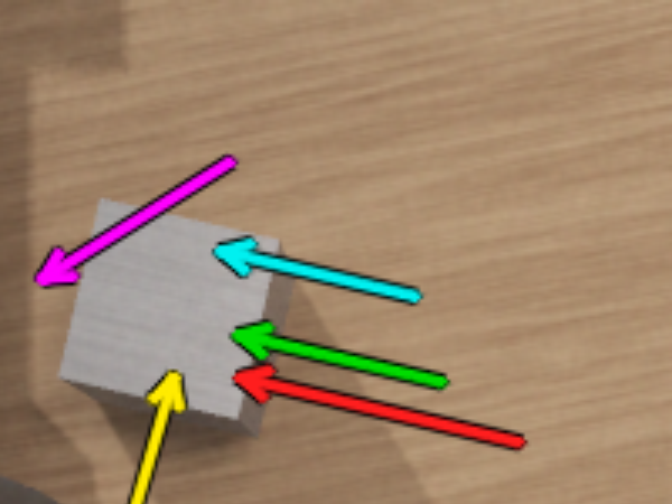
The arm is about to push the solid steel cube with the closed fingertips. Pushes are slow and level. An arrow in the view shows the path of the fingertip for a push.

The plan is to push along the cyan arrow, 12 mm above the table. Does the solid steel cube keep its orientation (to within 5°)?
No.
